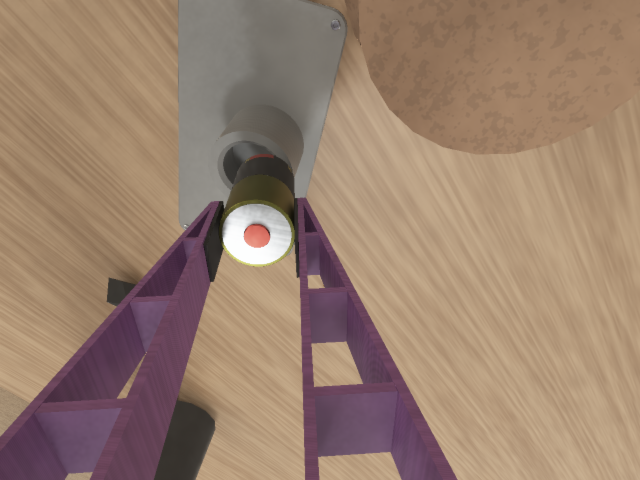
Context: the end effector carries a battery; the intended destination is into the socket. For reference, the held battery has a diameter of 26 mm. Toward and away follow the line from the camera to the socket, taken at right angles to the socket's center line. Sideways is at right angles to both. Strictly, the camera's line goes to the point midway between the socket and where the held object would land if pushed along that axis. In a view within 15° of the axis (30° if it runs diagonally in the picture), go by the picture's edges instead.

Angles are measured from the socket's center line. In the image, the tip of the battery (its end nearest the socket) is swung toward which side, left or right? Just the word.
left
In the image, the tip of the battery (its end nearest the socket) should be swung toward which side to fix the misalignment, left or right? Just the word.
right
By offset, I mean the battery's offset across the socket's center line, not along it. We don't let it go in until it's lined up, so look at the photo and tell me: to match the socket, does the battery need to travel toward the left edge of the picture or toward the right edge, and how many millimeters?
Toward the left edge, 7.9 mm
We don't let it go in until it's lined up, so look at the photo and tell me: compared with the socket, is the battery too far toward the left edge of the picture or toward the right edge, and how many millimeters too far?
Toward the right edge, 7.9 mm
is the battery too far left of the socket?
no
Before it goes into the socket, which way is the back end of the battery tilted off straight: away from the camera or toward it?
The back end is tilted 14° toward the camera.
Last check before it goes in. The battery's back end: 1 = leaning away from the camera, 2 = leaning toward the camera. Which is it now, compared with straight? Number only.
2
